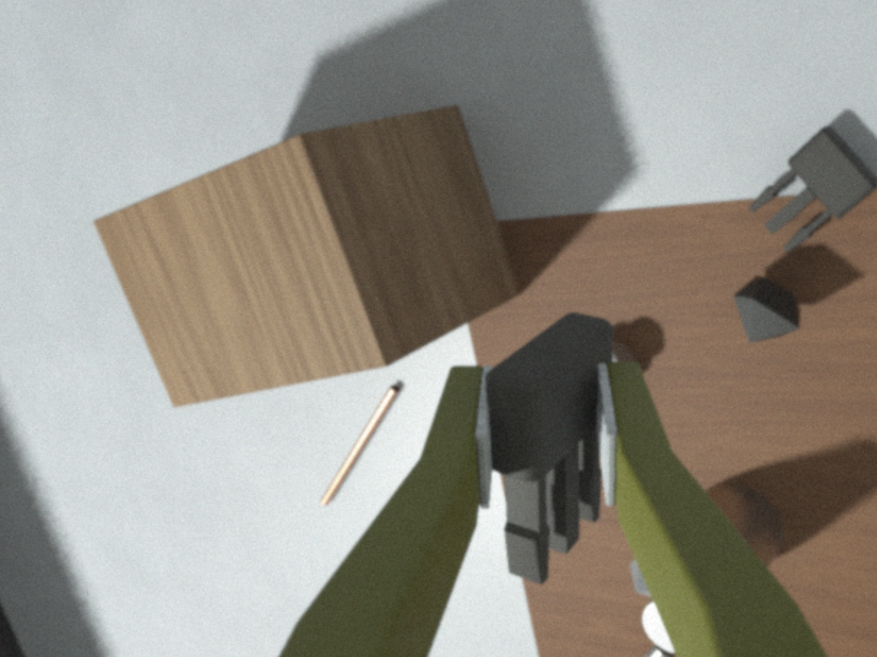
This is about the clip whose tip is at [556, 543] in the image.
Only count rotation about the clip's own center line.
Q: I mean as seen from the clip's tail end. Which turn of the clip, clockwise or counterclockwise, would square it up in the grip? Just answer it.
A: Counterclockwise
